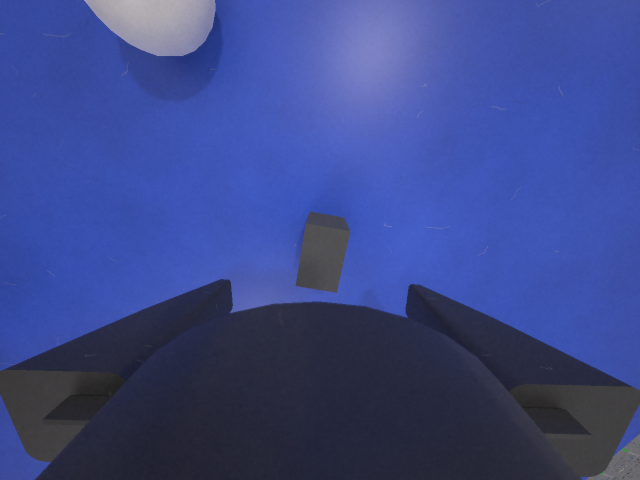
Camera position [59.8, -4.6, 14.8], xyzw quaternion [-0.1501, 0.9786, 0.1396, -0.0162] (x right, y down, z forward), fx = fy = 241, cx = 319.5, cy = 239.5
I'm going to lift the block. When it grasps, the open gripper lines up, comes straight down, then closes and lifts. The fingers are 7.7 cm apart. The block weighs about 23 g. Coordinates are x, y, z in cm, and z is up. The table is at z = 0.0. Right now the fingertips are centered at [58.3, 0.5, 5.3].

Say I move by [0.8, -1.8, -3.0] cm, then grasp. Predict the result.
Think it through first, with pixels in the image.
Open fingertips: [244, 233] and [387, 237]
Their height above the table: 2.2 cm
Way in: clear.
The fingers overlap it by 1.2 cm from their tips.
Width at the pads: 2.1 cm
Once gripped, the pads press on it head-on.
Weight: about 23 g
Center of mass: [322, 248], 1.0 cm horizontally from the middle of where it's gripped
The pads can hold that.
Answer: It's held firmly, and lifts cleanly.
